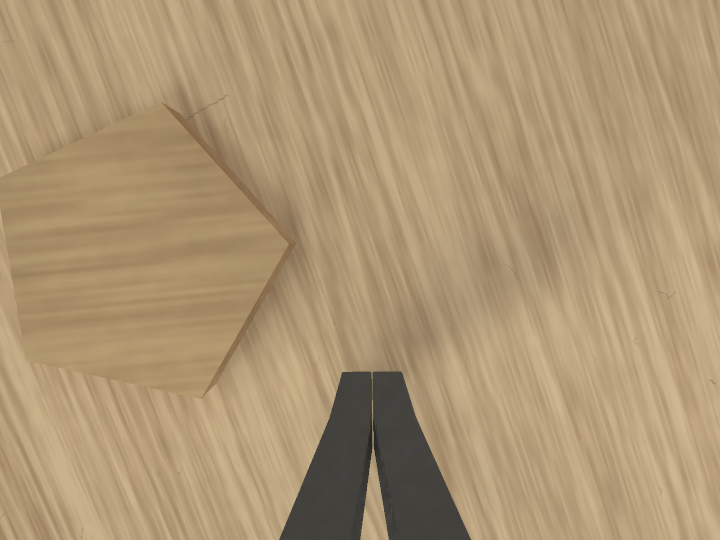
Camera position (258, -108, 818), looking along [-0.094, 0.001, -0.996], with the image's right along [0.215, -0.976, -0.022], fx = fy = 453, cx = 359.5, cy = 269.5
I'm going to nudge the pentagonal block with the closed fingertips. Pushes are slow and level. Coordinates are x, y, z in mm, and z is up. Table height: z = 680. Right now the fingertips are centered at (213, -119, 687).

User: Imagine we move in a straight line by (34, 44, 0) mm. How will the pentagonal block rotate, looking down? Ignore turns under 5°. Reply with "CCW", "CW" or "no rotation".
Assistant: CCW

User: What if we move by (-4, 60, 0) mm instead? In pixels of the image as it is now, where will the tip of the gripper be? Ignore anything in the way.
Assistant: (173, 355)
